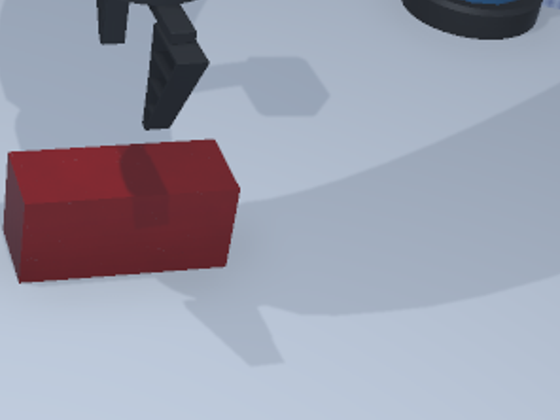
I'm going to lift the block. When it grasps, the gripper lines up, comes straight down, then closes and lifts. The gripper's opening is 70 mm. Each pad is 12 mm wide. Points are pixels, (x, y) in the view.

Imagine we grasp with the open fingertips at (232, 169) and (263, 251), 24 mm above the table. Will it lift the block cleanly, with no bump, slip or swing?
No
